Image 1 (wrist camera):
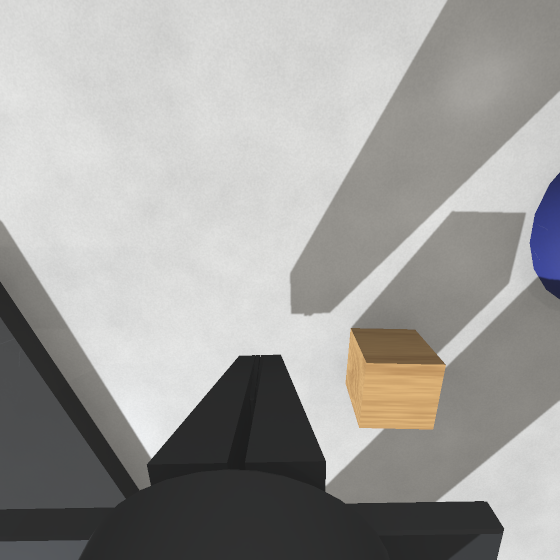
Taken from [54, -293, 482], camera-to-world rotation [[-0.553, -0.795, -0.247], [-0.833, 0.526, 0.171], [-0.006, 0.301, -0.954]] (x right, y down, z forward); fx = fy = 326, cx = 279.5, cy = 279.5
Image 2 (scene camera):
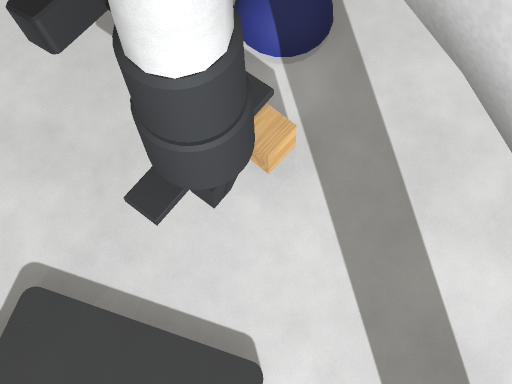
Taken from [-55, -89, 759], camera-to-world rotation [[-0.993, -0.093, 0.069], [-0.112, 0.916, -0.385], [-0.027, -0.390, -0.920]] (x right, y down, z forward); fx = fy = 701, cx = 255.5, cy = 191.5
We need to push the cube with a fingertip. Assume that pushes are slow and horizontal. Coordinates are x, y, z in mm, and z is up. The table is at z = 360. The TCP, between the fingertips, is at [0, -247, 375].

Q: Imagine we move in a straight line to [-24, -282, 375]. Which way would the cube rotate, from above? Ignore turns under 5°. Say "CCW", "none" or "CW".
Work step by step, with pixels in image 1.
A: The push goes from [261, 373] to [371, 375].
In image 1, it goes mostly right.
The center of mass is at [389, 375].
The push's line passes through the center of mass.
Pushing right, through the center of mass, slides it with almost no turn.
Answer: none

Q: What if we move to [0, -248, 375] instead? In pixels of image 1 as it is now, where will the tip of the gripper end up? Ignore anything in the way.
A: [263, 372]
